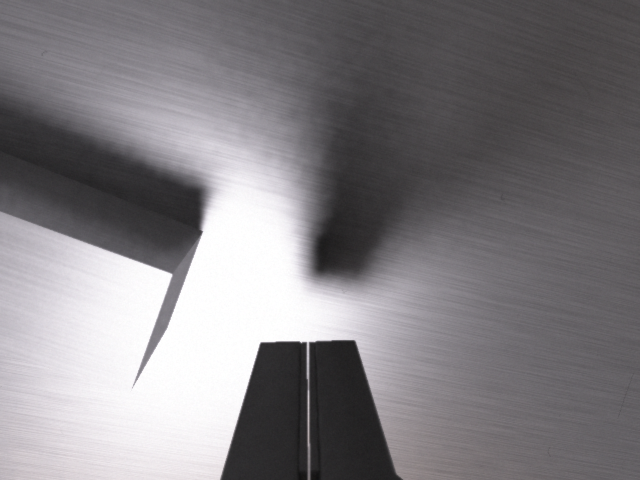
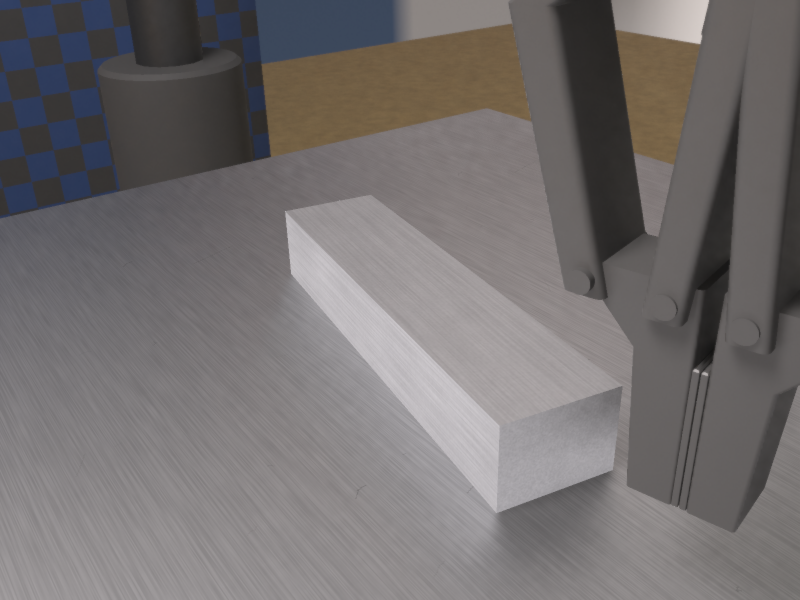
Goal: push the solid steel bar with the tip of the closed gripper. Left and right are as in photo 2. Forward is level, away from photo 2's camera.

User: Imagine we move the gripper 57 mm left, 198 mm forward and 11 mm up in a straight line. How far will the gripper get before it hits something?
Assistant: All the way
